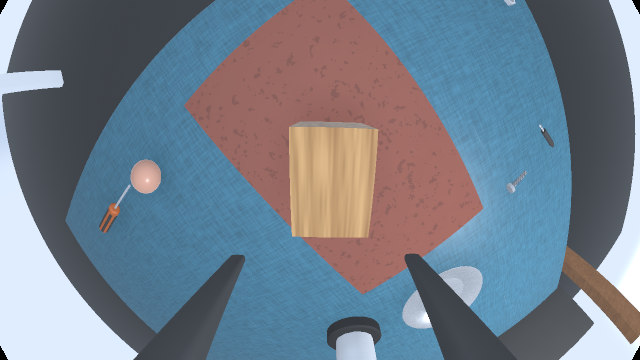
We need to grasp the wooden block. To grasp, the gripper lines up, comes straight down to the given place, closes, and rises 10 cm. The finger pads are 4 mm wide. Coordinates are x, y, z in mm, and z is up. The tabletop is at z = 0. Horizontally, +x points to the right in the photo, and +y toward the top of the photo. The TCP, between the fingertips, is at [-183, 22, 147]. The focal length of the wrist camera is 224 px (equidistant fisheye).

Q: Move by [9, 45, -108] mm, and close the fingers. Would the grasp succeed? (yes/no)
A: yes
